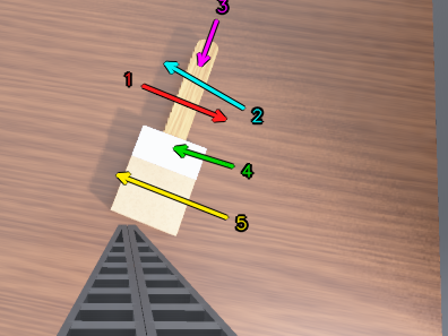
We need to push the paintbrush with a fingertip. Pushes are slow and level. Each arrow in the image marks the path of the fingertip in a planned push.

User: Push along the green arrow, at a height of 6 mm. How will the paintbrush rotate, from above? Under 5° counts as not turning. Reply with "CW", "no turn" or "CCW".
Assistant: no turn
